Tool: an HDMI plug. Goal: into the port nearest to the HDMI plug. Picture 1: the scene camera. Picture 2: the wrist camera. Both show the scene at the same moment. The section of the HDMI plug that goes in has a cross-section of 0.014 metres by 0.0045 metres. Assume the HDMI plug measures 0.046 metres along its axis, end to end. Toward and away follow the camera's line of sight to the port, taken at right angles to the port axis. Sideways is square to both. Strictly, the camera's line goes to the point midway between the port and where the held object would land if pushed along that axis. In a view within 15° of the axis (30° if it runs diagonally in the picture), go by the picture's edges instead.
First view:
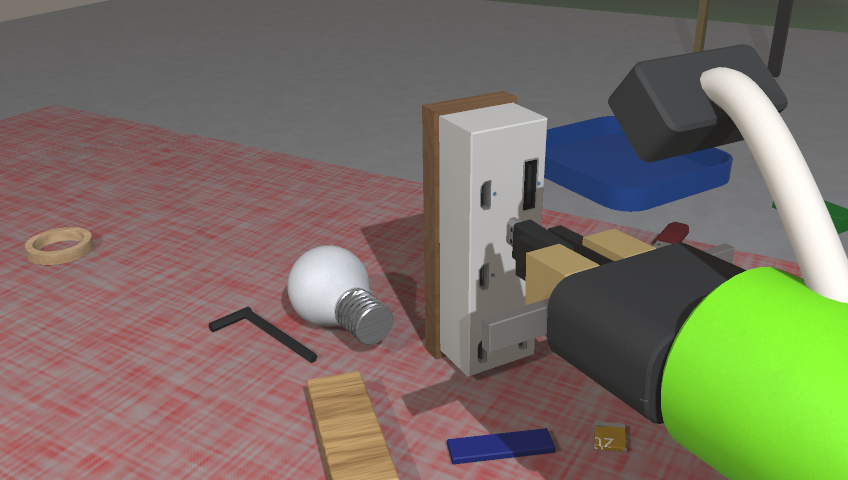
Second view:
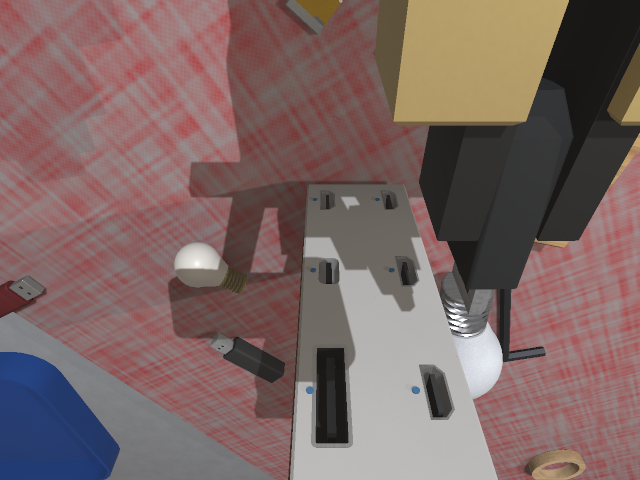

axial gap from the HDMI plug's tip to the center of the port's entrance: 28.1 mm
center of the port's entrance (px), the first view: (485, 195)

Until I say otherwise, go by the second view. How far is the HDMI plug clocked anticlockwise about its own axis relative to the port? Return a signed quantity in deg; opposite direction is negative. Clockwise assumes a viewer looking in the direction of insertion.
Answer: 0.0
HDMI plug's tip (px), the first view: (509, 231)
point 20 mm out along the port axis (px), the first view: (507, 209)
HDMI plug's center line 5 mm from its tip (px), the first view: (516, 235)
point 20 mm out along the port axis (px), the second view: (452, 340)
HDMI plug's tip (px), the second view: (469, 292)

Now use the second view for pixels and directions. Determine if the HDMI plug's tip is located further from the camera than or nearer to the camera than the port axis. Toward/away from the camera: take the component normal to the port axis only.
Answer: further

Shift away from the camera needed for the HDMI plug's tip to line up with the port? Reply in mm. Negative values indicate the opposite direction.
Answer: -8.1
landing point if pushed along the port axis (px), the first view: (478, 210)
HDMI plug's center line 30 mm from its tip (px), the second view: (502, 172)
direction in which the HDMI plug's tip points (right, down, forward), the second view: [0.02, 0.79, 0.61]
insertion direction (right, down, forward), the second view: [0.00, 0.78, 0.63]
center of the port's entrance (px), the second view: (437, 390)
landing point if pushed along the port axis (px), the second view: (445, 367)
